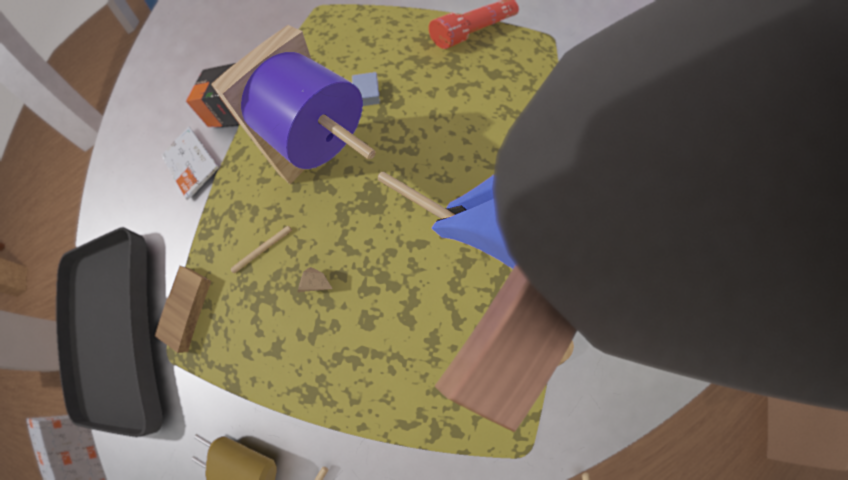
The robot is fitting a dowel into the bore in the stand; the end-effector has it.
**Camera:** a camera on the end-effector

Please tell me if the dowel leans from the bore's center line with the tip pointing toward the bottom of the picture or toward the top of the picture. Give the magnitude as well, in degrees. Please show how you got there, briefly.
Tip at [379, 175]
30 mm back along its center line: [436, 209]
If it were straight, that would be at [433, 216]
The difference has a component of 7.6 px toward the top of the picture
At about 2.43 px/mm, that's 7.6 / 2.43 = 3.1 mm
Its tail end leans asin(3.1 / 30) = 6° that way, so its tip points toward the bottom of the picture
Final answer: down, 6 degrees
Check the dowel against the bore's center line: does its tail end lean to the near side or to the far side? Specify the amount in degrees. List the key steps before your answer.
If it were straight, the dowel would be seen about 67° from end-on
It's seen about 63° from end-on
Its tail end leans 67 - 63 = 4° to the near side, so its tip points to the far side
Final answer: near side, 4 degrees
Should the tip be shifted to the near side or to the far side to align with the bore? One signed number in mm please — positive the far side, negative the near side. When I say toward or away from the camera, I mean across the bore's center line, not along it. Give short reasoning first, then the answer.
Tip at [379, 175], bore at [329, 137]
Gap along the axis ≈ 33.6 mm
Pushed straight in, it lands at [329, 137]
Its miss has a component of 0.3 px to the near side
Scale that way ≈ 1.14 px/mm
Offset = 0.3 / 1.14 = 0.3 mm
Final answer: +0.3
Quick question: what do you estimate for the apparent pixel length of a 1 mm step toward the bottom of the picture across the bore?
2.1
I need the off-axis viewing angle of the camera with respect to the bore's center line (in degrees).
56 degrees
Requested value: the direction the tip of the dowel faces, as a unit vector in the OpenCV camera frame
[-0.81, -0.53, 0.24]
